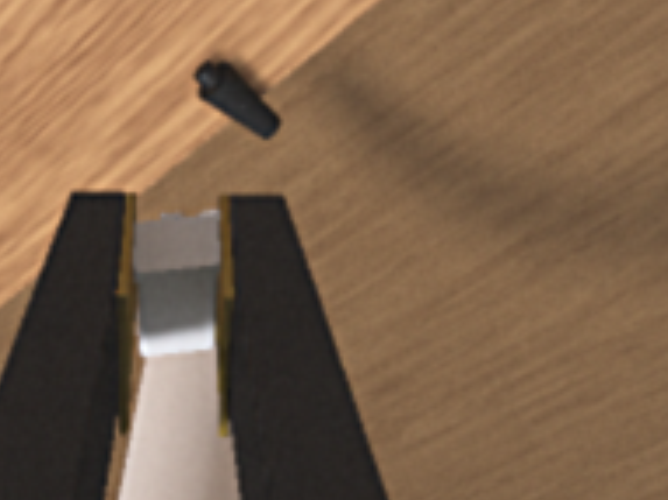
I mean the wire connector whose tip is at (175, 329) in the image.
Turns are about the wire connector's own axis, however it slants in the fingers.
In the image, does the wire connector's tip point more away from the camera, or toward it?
Away
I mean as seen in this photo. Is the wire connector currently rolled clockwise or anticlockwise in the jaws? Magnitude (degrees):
Anticlockwise, 8 degrees
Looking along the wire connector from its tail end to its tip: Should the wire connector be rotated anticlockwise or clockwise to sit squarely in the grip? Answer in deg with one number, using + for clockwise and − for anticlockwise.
8
